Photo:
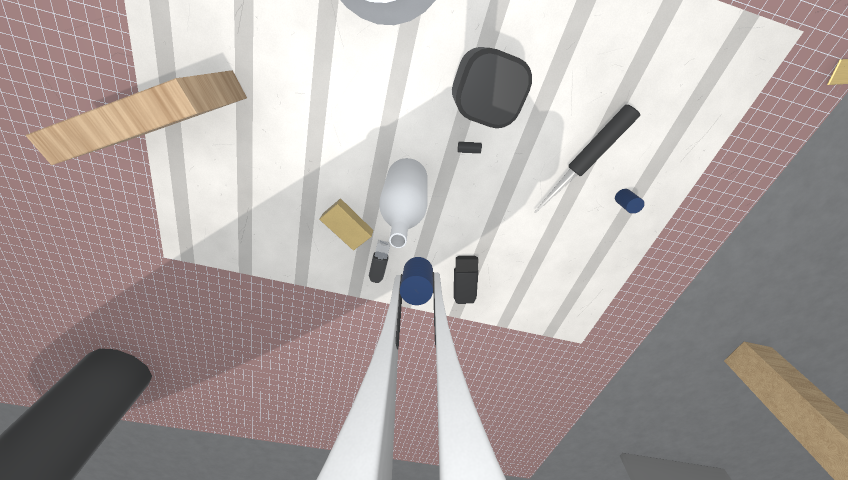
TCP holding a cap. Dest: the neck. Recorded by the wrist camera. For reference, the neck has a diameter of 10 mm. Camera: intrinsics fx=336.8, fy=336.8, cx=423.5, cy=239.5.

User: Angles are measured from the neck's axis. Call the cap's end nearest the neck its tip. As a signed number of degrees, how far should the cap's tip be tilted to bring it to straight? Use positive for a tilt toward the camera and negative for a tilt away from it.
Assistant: +10.0°
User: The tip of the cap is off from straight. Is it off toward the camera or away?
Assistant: away
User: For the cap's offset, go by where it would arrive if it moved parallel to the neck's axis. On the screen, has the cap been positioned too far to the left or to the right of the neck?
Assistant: It has been positioned too far to the right.
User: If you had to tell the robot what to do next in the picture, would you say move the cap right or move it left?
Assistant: I'd say move it left.
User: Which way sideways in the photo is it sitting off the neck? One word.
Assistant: right
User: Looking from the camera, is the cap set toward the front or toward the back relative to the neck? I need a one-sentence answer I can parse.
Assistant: It is set toward the front.
